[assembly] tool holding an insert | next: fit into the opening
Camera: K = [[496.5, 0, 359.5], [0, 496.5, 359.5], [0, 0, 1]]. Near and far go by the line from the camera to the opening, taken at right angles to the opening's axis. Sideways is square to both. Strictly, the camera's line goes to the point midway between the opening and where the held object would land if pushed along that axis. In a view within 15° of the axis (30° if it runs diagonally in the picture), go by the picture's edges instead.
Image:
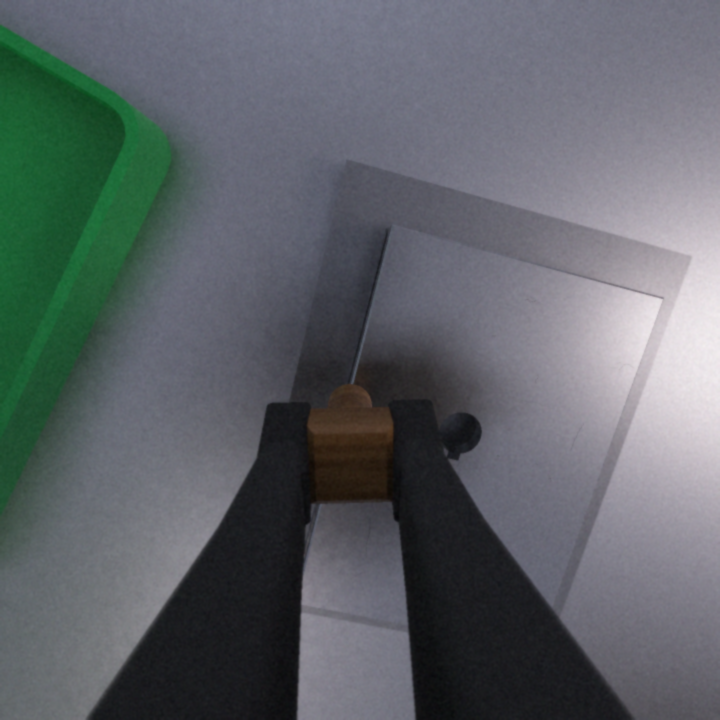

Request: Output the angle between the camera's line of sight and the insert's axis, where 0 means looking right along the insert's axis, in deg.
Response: 17
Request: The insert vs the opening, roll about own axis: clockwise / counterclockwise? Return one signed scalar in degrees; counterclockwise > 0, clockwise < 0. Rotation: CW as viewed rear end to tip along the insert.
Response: 15
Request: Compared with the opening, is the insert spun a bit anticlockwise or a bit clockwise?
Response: anticlockwise
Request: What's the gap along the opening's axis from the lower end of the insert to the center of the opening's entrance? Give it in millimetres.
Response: 1.3 mm
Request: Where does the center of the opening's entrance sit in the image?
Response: [460, 433]
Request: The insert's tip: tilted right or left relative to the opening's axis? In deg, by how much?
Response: 2 deg right
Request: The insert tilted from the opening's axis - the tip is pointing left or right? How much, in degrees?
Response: 2 deg right
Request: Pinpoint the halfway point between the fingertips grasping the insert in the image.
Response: [350, 427]
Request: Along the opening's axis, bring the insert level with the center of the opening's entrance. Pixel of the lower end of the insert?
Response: [349, 402]
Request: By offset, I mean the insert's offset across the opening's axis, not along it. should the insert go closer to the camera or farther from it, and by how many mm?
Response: farther from the camera, 16.4 mm
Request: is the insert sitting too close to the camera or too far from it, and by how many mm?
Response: too close to the camera, 16.4 mm
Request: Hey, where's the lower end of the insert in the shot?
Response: [349, 404]
